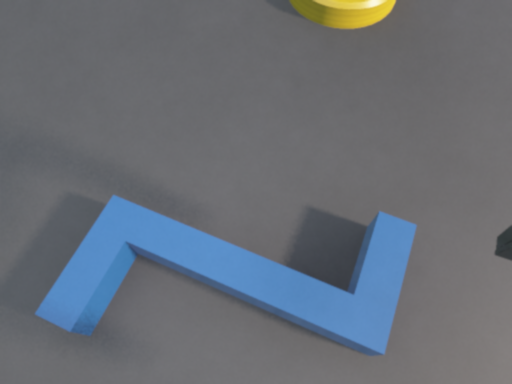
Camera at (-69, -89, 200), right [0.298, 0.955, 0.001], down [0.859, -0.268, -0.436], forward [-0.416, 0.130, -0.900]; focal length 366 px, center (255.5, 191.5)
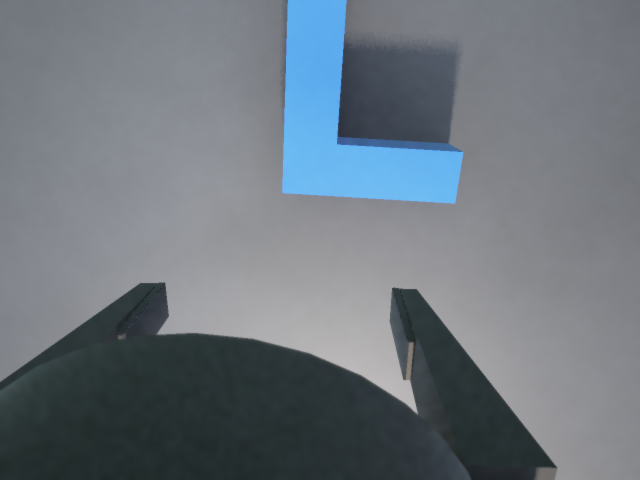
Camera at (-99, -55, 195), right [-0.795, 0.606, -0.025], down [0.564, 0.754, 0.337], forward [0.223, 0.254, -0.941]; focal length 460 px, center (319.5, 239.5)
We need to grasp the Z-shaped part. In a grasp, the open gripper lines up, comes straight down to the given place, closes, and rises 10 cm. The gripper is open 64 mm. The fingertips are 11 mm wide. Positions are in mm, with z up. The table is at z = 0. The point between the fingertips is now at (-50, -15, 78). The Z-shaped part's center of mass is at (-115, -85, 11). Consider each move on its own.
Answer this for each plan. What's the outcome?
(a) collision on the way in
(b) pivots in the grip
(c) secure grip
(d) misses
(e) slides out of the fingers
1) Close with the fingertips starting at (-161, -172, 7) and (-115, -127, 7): c
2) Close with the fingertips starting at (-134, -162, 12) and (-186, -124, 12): a
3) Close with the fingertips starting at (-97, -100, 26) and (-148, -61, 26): d
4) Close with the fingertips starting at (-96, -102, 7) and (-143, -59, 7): c
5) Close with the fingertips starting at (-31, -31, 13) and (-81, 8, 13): d
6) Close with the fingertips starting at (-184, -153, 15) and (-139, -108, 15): a
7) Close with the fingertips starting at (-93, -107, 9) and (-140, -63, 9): c
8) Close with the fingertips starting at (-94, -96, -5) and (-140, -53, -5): a
